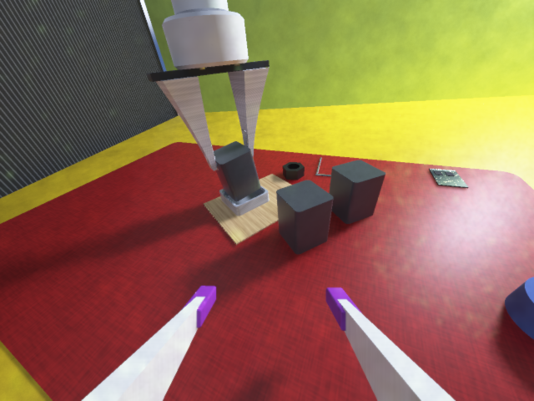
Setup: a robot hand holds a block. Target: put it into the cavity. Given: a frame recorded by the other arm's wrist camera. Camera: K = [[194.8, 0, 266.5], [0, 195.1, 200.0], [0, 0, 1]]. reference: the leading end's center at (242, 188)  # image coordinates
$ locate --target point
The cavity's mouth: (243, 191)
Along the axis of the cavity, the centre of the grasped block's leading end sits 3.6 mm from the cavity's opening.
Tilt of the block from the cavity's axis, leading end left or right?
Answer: right
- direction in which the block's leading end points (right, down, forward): [0.19, 0.73, 0.66]
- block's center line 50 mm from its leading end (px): (231, 157)

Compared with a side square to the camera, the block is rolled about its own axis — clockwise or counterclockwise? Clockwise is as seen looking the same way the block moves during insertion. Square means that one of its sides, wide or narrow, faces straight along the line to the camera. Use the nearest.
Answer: counterclockwise

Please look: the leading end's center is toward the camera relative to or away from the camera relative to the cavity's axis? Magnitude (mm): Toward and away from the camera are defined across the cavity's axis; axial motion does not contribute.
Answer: Unclear from this view: somewhere between 2.0 mm toward and 9.0 mm away. A closer look or another angle would help.
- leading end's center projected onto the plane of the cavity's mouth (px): (242, 190)
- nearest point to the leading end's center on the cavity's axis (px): (242, 188)
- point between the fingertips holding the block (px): (232, 163)
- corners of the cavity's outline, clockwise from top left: (222, 190), (248, 179), (265, 191), (237, 204)

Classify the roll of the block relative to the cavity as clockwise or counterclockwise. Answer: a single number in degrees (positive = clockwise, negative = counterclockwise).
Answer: 1.9

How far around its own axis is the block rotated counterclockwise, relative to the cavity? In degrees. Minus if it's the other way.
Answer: -1.9
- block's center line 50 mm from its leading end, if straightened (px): (235, 154)
